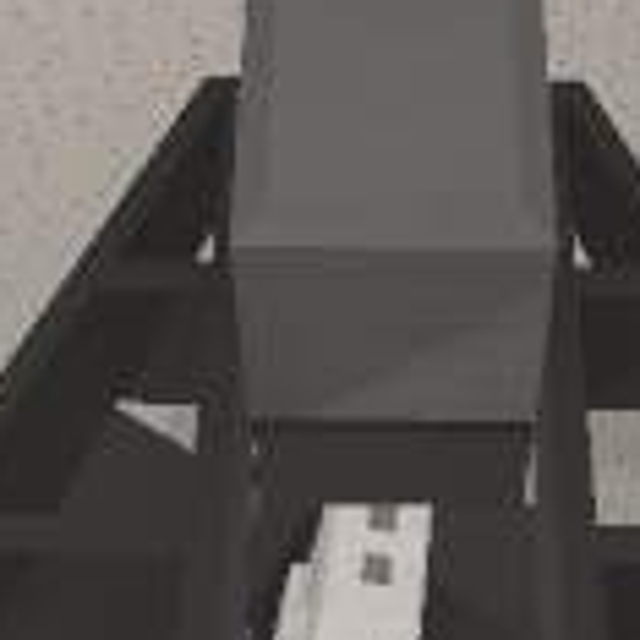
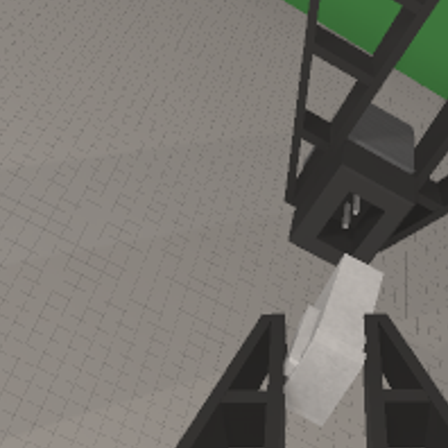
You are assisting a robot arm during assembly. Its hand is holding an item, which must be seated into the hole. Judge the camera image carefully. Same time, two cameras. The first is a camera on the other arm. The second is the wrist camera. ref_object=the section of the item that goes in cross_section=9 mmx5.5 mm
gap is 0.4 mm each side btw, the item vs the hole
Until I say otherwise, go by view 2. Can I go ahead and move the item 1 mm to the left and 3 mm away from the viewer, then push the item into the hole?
No. Tilt the item's back end 7° to the right and 3° away from the viewer, pivoting on its leading end. Turn it 6° clockwise, as seen from its back end. Then make that move, and slide it straight in.
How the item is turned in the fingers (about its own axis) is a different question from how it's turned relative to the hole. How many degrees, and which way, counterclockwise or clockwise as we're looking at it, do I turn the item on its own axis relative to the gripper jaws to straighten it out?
26 degrees counterclockwise
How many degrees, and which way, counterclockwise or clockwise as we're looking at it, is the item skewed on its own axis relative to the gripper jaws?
26 degrees clockwise
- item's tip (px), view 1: (380, 542)
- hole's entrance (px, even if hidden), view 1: (392, 351)
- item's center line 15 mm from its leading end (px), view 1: (347, 628)
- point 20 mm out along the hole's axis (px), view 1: (391, 505)
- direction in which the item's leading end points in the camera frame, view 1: [0.11, -0.64, -0.76]
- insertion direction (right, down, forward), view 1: [-0.02, -0.66, -0.75]
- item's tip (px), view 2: (349, 287)
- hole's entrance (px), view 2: (350, 224)
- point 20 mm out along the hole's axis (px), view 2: (342, 309)
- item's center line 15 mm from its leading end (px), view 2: (325, 359)
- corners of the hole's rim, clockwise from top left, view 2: (349, 191), (385, 211), (351, 256), (315, 237)
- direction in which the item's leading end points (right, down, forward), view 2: [0.23, -0.47, 0.85]
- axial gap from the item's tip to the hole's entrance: 19 mm
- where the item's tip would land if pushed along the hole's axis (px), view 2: (355, 210)
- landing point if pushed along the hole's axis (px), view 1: (379, 401)
